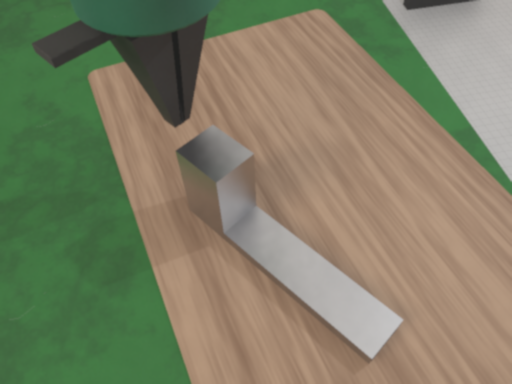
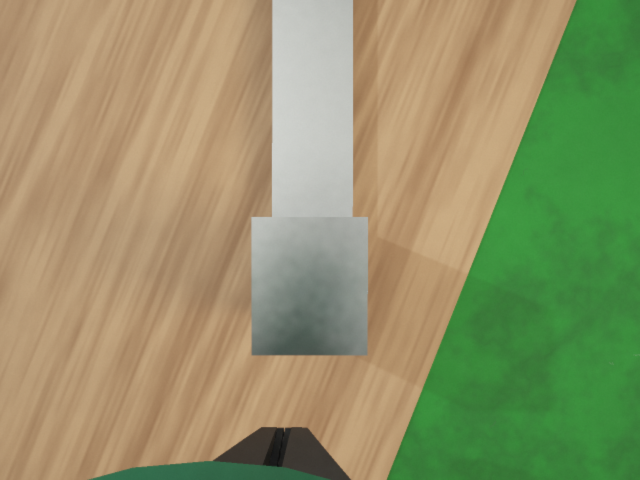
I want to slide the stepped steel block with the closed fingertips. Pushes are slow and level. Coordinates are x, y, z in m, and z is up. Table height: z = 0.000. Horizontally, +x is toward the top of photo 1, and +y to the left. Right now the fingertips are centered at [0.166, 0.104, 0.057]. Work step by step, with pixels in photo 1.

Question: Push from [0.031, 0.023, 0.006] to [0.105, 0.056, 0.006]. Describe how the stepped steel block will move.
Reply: Center of mass: [246, 212]
Path: [300, 334] to [247, 231]
Looking along the push, its line passes 0.001 m left of the center of mass.
The fingertip meets that side 68° from head-on, so it slides along it, and the force ends up right of the center of mass.
That turns it counterclockwise.
Answer: It slides, and turns counterclockwise by about 15° (seen from above).
